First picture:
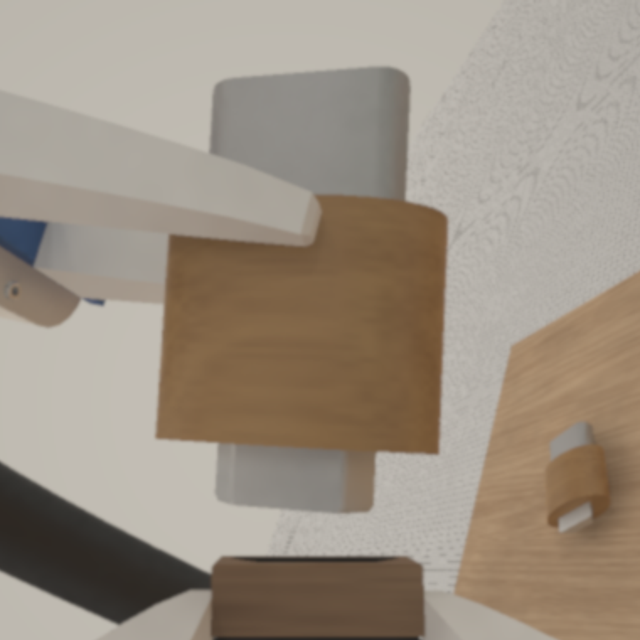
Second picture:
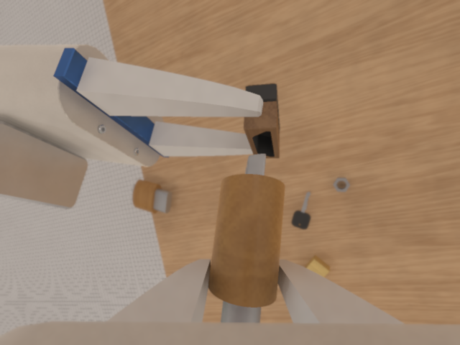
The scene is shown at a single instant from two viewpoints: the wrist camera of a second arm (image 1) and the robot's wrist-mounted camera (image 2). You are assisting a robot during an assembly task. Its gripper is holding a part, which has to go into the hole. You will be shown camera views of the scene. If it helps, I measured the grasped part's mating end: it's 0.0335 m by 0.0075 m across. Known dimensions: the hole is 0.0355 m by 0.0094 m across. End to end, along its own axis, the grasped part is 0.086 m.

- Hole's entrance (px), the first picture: (315,559)
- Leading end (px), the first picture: (288,507)
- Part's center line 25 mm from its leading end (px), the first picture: (294,383)
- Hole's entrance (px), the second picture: (263,145)
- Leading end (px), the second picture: (254,162)
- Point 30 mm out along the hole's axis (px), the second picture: (262,203)
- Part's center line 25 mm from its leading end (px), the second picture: (249,212)
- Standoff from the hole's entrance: 11 mm
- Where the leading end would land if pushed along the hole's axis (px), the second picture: (255,141)
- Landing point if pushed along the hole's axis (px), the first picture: (288,562)
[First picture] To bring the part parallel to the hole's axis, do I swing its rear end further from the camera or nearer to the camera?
Further
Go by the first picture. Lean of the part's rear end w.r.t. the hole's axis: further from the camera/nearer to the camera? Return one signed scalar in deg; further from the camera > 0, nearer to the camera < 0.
-4
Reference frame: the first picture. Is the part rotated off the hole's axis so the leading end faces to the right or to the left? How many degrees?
3 degrees left
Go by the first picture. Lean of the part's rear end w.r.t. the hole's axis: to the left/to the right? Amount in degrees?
3 degrees right
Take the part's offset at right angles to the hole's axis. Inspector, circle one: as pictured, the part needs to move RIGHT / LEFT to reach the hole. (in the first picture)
Right
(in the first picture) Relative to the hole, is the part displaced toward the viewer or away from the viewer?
Toward the viewer
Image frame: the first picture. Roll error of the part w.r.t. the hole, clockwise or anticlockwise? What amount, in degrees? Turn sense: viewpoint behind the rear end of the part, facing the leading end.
12 degrees clockwise
